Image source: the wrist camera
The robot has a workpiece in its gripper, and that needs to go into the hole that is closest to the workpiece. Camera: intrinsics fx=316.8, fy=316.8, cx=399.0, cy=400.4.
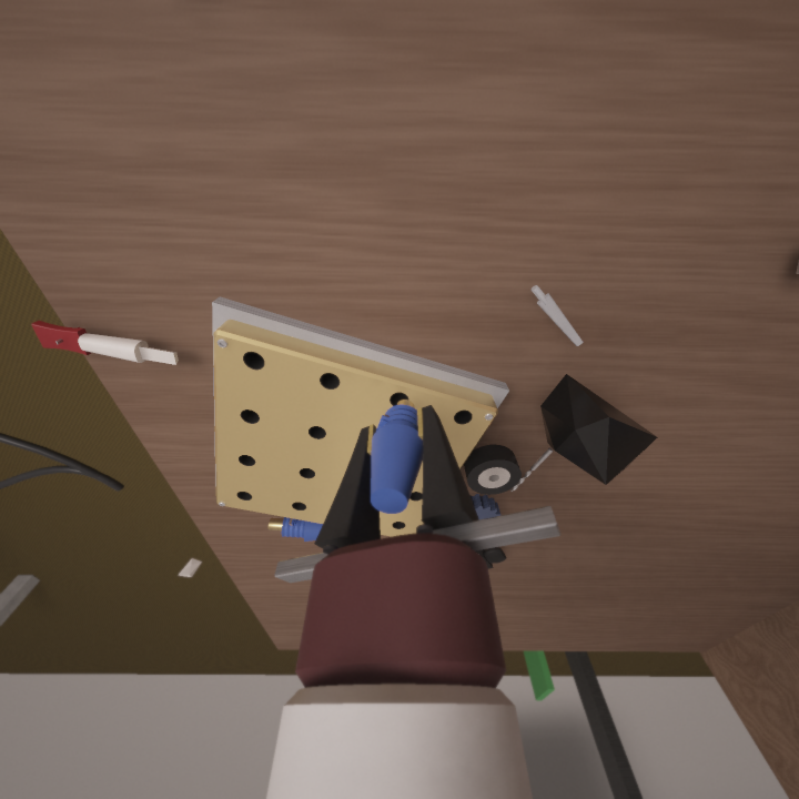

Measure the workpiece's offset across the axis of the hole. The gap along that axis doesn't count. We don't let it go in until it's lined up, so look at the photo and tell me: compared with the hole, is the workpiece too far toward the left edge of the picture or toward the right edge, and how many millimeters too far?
Toward the right edge, 3.5 mm
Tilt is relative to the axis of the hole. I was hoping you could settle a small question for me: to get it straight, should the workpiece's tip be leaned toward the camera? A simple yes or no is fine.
Yes
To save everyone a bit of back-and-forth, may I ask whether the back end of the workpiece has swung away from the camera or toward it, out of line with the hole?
Toward
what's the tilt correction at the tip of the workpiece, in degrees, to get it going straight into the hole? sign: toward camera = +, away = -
+5°
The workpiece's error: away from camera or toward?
Toward the camera.
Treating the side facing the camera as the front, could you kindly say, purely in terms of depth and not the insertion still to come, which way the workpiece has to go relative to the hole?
Toward the back
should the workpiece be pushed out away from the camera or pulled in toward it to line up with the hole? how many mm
pushed out away from the camera, 4.4 mm
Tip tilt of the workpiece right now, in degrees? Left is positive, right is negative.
-6°
